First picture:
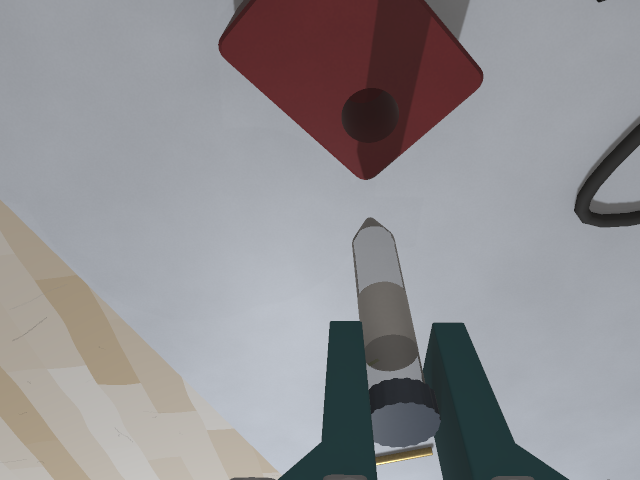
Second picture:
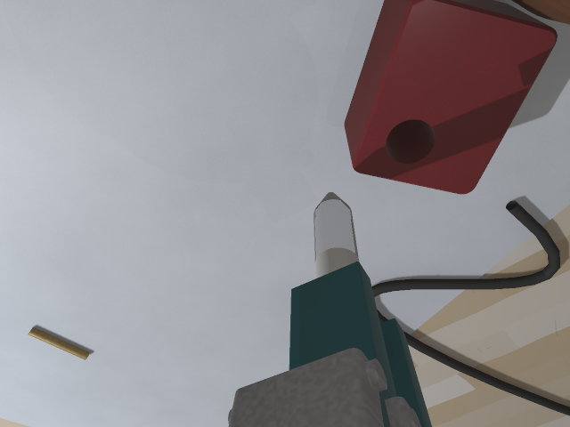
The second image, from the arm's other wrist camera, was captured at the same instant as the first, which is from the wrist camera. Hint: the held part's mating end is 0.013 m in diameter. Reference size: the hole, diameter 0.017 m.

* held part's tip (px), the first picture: (369, 221)
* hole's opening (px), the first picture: (370, 116)
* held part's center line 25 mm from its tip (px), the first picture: (377, 272)
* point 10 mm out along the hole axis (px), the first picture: (373, 130)
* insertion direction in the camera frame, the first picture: [-0.01, -0.59, 0.81]
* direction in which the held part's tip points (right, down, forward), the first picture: [-0.02, -0.61, 0.80]
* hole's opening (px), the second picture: (410, 142)
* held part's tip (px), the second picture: (330, 195)
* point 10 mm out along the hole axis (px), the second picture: (416, 155)
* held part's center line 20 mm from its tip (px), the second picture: (334, 230)
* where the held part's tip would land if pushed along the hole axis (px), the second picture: (329, 185)
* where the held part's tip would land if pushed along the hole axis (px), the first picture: (368, 209)
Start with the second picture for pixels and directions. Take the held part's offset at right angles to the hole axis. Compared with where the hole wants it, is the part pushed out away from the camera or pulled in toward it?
Pushed out
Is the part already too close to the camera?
No
